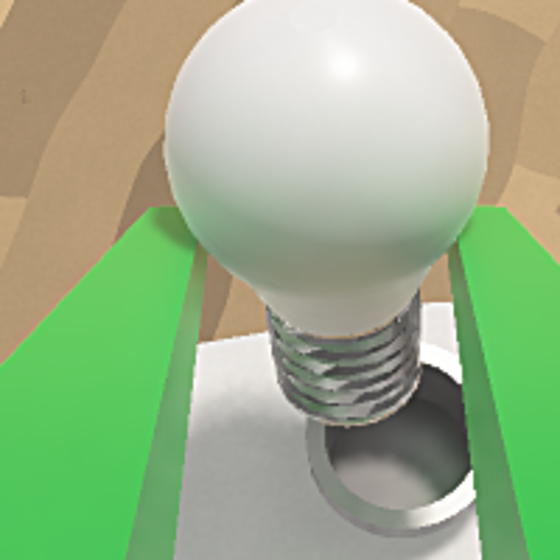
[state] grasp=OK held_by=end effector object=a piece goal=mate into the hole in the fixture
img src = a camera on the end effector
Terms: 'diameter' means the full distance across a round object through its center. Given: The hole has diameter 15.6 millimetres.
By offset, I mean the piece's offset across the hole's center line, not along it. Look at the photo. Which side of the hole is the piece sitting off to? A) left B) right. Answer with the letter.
A
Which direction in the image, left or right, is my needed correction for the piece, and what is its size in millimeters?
Right, 5.0 mm
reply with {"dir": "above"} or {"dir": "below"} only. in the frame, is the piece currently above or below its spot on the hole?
{"dir": "above"}
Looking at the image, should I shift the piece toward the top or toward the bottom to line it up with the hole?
Shift it toward the bottom of the image.
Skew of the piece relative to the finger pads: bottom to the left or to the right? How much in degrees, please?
4 degrees right
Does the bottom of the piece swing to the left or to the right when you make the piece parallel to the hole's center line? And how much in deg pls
2 degrees left
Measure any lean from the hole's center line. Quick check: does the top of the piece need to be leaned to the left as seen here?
No.
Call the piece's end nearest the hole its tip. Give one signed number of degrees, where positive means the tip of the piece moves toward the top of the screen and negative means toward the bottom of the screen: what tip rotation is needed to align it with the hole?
20
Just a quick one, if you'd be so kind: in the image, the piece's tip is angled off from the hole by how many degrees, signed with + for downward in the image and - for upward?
+20°
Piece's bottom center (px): (349, 369)
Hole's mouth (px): (402, 433)
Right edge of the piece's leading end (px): (421, 367)
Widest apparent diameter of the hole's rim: 156 px
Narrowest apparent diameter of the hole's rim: 150 px
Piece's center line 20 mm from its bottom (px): (335, 225)
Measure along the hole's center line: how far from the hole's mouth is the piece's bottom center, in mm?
Can't tell exactly from nearly end-on: probably 0 to 15 mm. A side view would help.
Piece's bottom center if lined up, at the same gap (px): (403, 406)
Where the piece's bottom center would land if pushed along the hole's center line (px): (352, 398)
